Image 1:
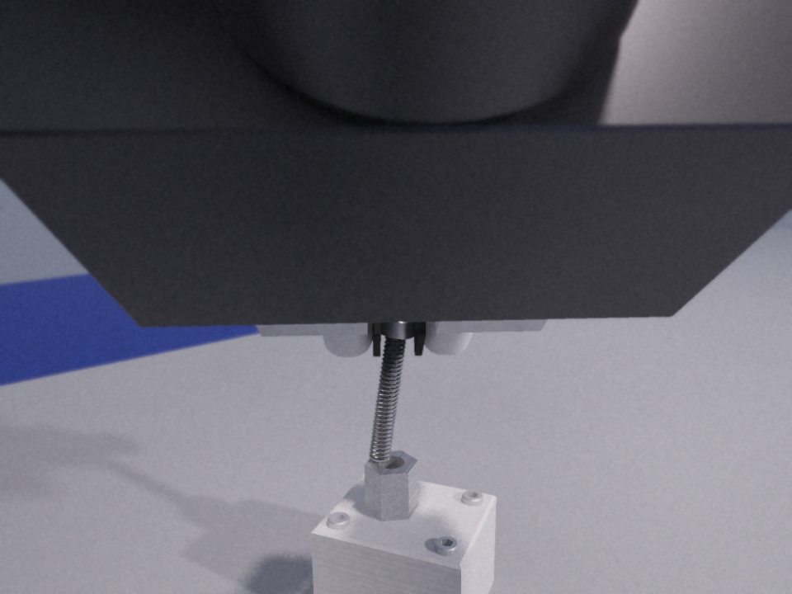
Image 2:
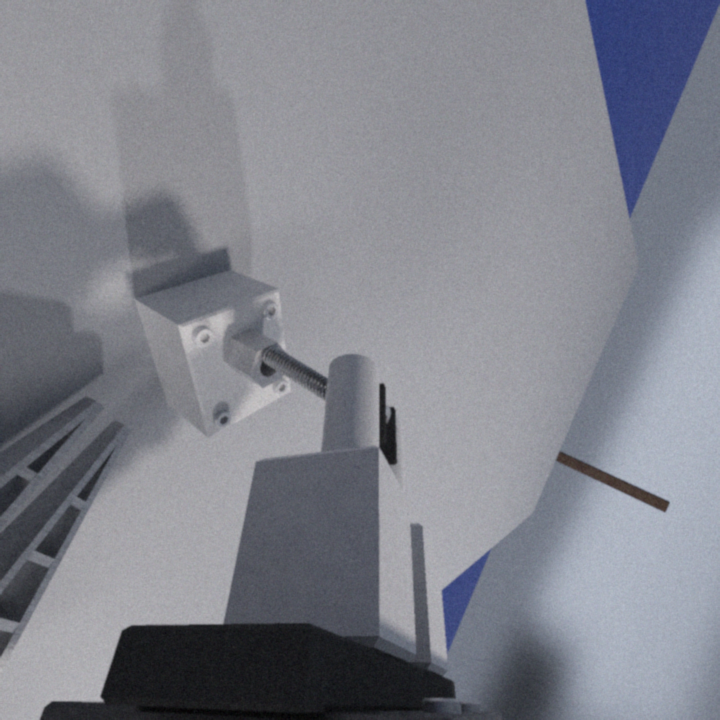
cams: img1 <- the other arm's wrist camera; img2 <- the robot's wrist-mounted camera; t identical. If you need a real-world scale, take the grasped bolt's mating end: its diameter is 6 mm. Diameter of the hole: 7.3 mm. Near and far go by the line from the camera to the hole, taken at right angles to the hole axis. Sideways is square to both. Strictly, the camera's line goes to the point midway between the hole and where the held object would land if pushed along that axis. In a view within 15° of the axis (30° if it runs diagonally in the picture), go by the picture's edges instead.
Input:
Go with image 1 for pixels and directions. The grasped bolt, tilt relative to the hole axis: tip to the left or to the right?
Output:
Left
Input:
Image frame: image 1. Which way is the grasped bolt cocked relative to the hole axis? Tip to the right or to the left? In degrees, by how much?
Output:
Left, 8.1 degrees
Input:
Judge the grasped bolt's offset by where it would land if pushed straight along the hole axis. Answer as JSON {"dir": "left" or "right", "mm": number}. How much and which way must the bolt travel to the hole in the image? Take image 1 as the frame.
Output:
{"dir": "right", "mm": 3}
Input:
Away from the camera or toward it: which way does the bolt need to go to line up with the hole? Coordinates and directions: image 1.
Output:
toward
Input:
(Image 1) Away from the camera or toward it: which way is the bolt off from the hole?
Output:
away
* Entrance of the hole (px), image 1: (391, 462)
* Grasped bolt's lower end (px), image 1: (379, 457)
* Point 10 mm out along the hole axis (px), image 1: (391, 428)
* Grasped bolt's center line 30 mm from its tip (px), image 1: (393, 355)
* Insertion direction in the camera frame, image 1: [0.01, 0.97, 0.23]
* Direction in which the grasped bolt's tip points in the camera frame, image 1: [-0.13, 0.97, 0.22]
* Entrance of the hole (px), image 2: (270, 365)
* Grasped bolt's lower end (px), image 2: (270, 355)
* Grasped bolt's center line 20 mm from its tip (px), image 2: (319, 385)
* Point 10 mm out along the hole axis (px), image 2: (291, 377)
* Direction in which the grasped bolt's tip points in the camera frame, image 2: [-0.78, -0.42, 0.46]
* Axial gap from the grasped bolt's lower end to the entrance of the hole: 1 mm
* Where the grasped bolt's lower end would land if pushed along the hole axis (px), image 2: (269, 354)
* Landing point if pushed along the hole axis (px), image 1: (379, 459)
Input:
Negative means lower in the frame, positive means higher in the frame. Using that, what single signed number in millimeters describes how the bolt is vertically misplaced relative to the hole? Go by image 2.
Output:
+3 mm
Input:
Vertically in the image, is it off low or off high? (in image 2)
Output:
High
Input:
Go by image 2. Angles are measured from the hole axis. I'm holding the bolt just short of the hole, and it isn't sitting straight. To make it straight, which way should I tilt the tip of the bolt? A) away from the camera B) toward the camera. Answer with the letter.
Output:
A
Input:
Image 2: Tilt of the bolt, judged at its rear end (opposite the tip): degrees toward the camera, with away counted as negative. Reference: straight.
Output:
-7.8°
